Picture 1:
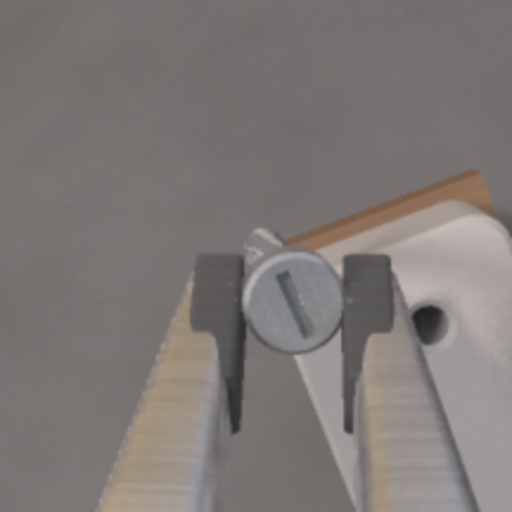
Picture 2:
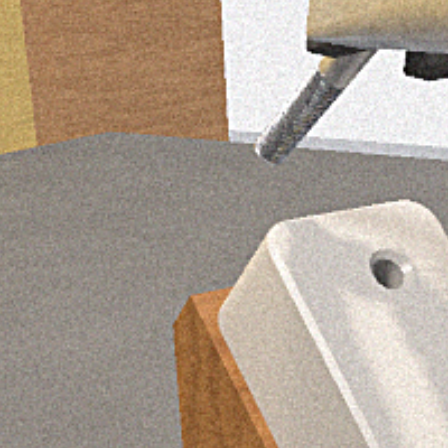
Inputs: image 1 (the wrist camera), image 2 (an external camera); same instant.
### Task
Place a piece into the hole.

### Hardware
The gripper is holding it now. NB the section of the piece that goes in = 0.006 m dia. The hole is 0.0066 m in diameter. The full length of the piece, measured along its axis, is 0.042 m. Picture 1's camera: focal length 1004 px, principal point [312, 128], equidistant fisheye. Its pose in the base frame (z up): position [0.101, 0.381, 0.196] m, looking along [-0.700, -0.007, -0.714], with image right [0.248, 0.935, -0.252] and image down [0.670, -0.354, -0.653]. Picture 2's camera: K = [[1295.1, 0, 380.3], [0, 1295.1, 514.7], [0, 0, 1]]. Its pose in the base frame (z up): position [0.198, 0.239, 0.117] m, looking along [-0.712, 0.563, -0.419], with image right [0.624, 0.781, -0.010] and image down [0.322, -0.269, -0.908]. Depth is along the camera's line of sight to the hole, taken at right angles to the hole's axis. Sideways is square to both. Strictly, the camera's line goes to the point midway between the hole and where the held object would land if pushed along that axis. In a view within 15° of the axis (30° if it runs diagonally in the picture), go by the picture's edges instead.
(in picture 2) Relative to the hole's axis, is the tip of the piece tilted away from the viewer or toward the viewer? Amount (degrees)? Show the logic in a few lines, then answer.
If it were straight, the piece would be seen about 46° from end-on
It's seen about 49° from end-on
Its back end leans 49 - 46 = 3° away from the viewer, so its tip points toward the viewer
Final answer: toward, 3 degrees
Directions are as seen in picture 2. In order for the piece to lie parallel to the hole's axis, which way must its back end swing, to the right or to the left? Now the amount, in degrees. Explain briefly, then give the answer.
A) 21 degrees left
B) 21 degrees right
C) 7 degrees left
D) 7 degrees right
Tip at [268, 151]
20 mm back along its center line: [329, 78]
If it were straight, that would be at [315, 72]
The difference has a component of 15.1 px to the right
At about 6.4 px/mm, that's 15.1 / 6.4 = 2.4 mm
Its back end leans asin(2.4 / 20) = 7° that way, so its tip points to the left
Final answer: C
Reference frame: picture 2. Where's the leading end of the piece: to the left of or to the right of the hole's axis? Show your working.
Tip at [268, 151], hole at [391, 270]
Gap along the axis ≈ 8.6 mm
Pushed straight in, it lands at [250, 182]
Its miss has a component of 165.9 px to the left
Scale that way ≈ 5.63 px/mm
Offset = 165.9 / 5.63 = 29.5 mm
Final answer: left
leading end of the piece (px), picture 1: [263, 247]
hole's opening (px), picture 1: [429, 326]
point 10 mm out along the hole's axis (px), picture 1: [437, 341]
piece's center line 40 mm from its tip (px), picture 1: [294, 302]
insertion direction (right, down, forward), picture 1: [0.00, -0.02, 1.00]
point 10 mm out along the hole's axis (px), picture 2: [417, 238]
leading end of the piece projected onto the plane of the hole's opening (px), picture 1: [265, 239]
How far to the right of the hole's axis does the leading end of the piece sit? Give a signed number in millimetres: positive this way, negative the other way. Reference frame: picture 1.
-26.0
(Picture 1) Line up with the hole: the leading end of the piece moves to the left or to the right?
right
